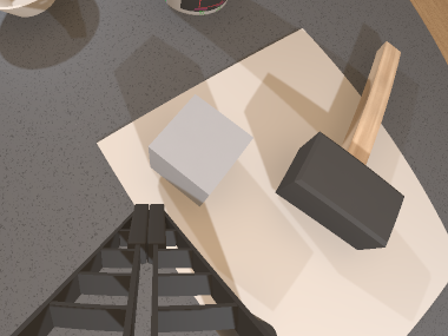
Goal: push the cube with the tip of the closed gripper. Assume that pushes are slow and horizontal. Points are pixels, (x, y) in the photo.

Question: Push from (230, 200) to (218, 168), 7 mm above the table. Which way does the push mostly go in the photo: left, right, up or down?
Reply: up

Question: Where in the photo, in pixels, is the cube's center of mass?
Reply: (198, 153)

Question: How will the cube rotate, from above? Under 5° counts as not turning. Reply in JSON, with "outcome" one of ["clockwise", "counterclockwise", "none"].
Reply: {"outcome": "counterclockwise"}
